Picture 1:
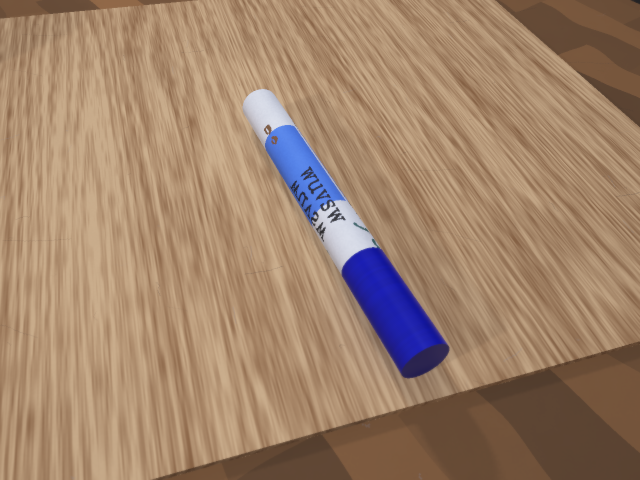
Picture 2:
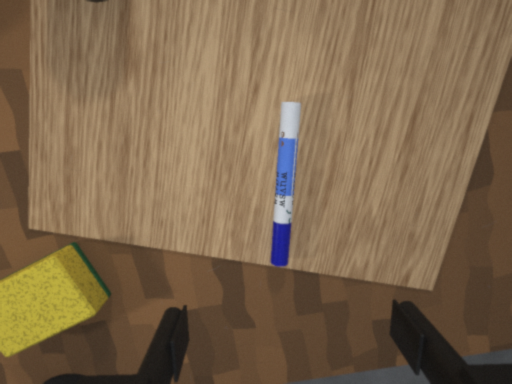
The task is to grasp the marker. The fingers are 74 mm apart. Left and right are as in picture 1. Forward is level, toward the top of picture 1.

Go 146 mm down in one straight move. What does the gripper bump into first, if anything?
Nothing
